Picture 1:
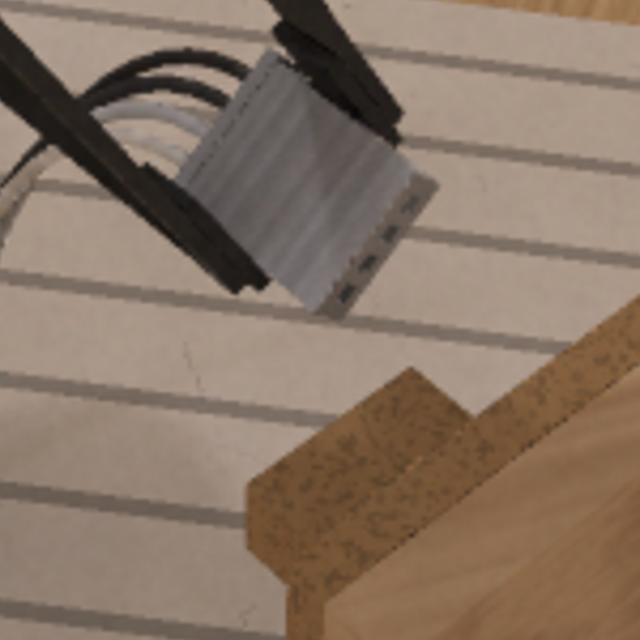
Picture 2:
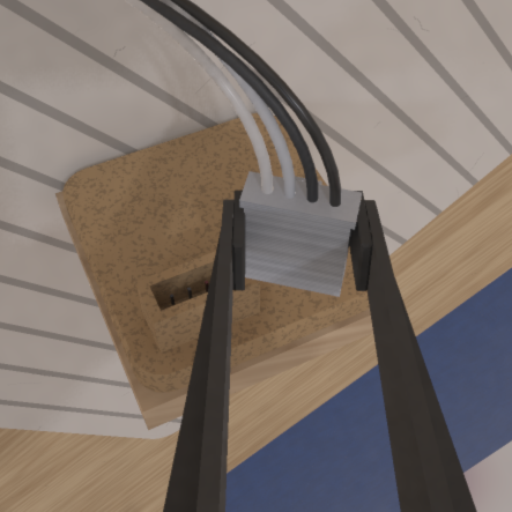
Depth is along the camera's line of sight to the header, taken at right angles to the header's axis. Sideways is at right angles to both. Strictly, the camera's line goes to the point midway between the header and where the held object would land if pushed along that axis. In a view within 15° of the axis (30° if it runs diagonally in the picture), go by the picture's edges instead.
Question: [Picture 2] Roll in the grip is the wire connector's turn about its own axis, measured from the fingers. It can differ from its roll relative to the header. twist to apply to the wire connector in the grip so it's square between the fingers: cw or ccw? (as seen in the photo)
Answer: ccw
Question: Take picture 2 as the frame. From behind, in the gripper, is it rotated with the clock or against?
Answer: with
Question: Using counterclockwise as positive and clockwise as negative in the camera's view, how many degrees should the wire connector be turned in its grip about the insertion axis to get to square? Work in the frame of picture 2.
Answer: +14°
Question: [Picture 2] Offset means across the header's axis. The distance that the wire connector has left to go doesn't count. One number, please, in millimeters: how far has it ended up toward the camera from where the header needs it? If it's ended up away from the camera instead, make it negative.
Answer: +5.9 mm
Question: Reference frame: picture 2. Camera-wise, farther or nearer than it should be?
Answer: Nearer
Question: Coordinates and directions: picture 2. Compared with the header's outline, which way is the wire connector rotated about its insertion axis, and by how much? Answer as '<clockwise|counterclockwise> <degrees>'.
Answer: clockwise 39
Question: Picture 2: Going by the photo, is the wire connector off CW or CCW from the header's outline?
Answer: It's off 39° CW.
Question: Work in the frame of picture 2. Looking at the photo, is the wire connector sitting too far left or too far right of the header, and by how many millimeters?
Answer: Too far right, 21.0 mm
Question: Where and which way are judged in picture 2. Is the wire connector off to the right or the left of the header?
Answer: It's off to the right.
